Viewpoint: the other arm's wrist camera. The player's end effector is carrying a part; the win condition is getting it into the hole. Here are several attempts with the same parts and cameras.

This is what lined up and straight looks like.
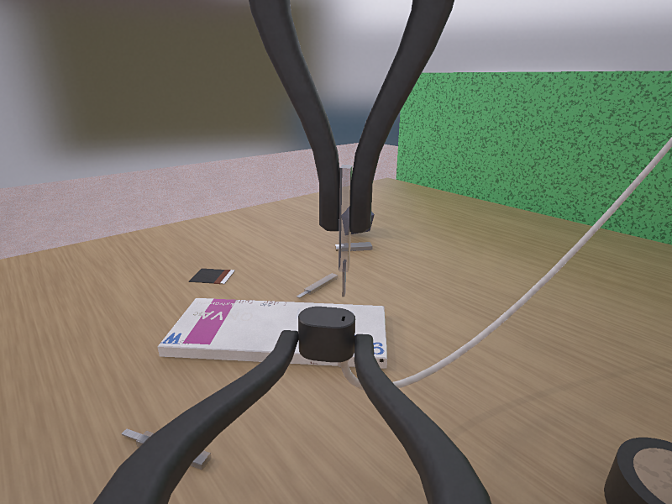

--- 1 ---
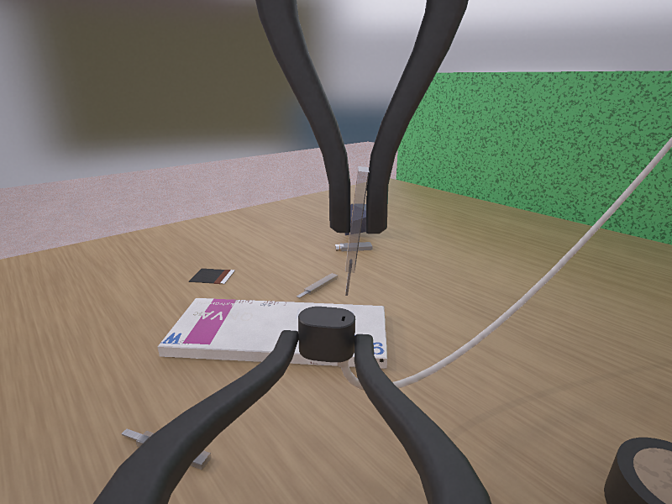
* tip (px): (346, 293)
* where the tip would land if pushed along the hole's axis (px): (346, 316)

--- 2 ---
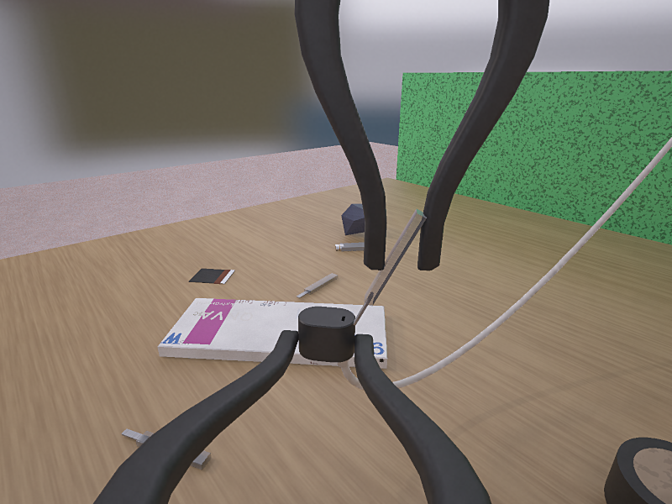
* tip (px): (354, 323)
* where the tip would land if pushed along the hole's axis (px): (354, 325)

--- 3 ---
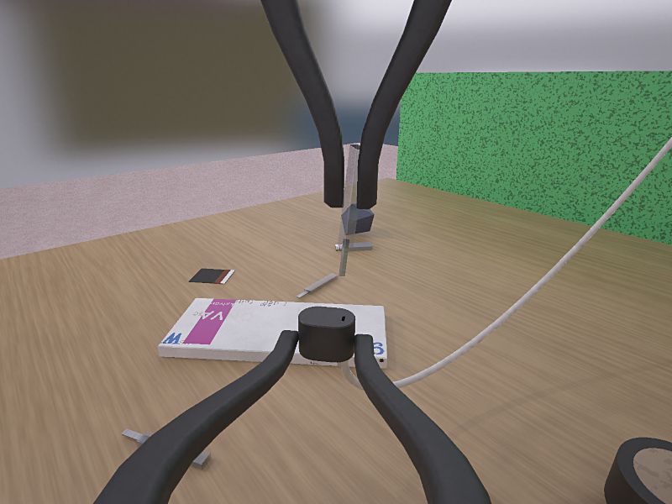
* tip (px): (341, 276)
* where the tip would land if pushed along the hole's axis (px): (341, 317)

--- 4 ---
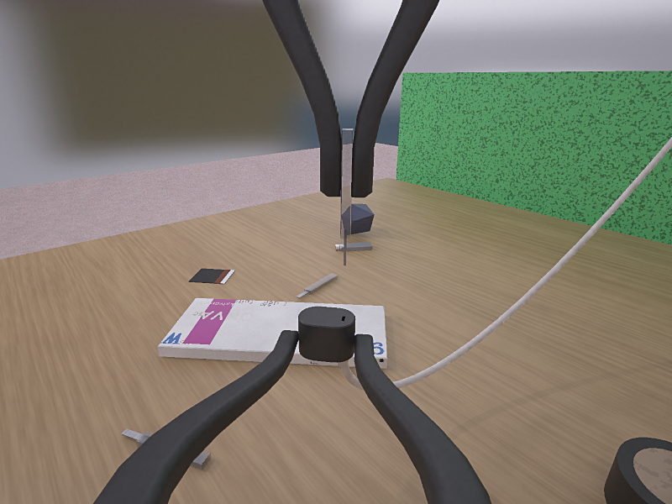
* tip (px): (344, 264)
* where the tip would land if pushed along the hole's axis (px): (343, 315)

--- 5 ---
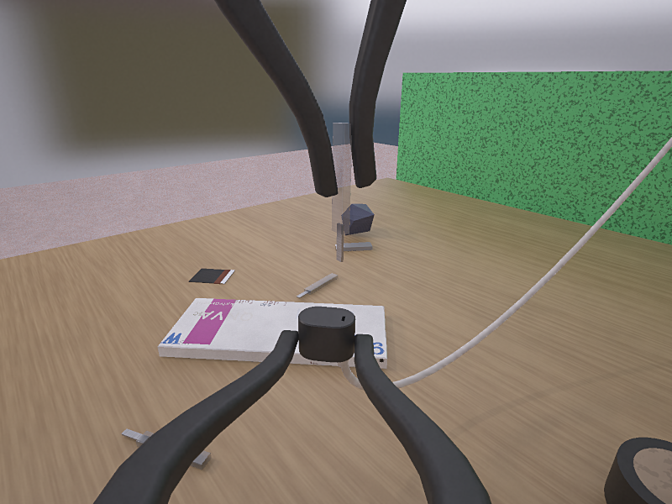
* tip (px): (339, 260)
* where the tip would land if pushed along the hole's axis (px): (338, 317)

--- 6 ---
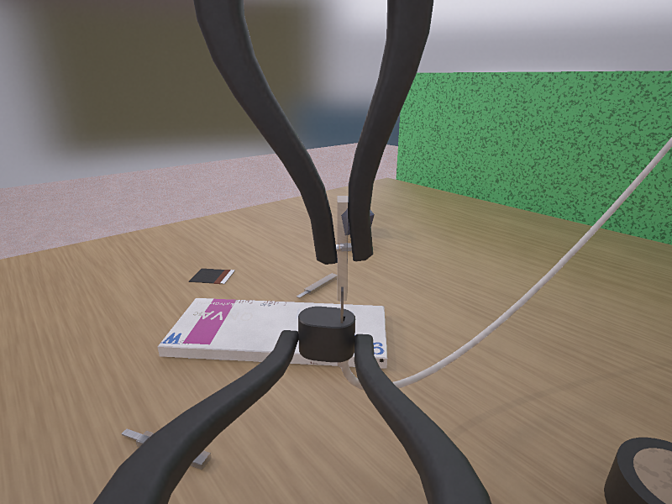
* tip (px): (341, 320)
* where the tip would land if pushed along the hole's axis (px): (341, 322)

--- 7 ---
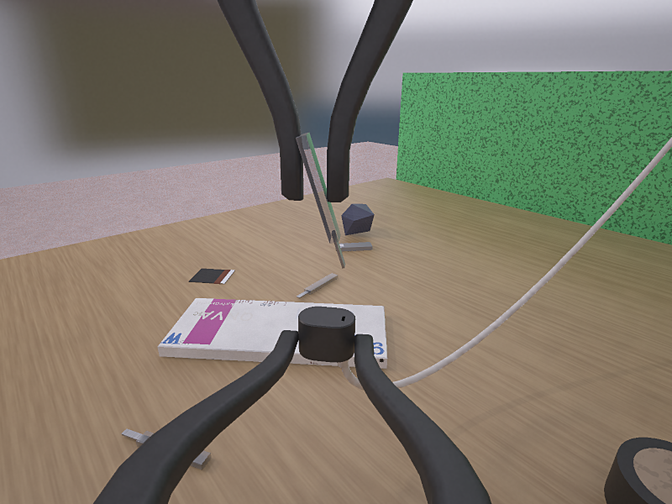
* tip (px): (343, 266)
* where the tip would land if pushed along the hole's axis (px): (342, 320)
